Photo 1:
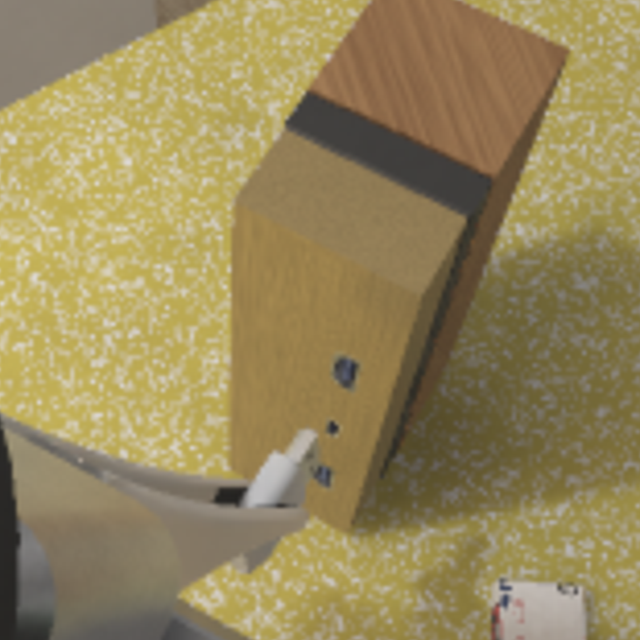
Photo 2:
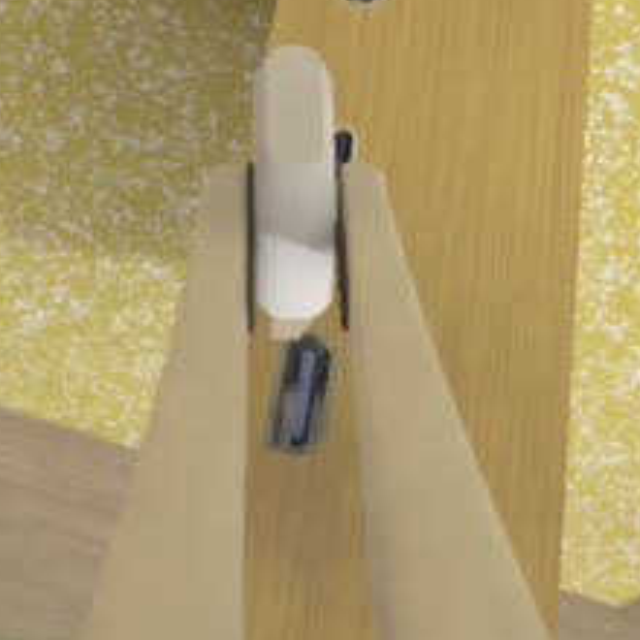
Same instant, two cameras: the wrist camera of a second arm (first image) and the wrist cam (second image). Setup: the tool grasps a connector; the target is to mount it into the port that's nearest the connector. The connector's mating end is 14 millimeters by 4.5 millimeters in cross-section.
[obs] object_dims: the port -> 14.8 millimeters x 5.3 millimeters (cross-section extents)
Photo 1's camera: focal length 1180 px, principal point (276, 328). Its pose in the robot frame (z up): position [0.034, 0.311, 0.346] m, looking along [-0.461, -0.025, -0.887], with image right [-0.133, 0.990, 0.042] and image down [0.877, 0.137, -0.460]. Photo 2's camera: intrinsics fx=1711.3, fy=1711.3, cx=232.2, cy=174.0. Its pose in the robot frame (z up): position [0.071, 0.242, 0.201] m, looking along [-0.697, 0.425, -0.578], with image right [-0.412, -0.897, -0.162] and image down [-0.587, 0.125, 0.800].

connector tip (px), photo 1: (311, 443)
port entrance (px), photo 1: (345, 371)
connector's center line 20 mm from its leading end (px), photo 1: (263, 516)
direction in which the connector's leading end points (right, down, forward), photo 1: [0.52, -0.74, 0.43]
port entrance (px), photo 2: (303, 390)
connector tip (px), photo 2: (292, 281)
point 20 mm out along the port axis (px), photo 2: (300, 296)
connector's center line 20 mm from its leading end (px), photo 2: (293, 174)
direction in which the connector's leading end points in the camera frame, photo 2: [0.02, 0.57, 0.82]
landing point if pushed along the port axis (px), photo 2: (294, 366)
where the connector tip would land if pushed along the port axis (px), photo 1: (349, 379)
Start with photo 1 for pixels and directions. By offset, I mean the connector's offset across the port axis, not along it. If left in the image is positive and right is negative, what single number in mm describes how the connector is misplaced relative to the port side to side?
-1.8 mm
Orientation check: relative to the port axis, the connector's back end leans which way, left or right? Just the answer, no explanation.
left
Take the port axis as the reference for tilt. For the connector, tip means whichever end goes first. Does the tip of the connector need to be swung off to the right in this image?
No.
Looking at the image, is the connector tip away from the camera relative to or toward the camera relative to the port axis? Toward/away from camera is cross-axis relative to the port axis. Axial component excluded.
away
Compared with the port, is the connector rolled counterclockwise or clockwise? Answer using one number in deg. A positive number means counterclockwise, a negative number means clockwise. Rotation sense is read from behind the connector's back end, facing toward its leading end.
9
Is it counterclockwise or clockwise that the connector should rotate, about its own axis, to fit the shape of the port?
clockwise
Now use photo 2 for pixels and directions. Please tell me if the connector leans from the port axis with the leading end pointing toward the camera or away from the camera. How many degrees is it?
away, 2°
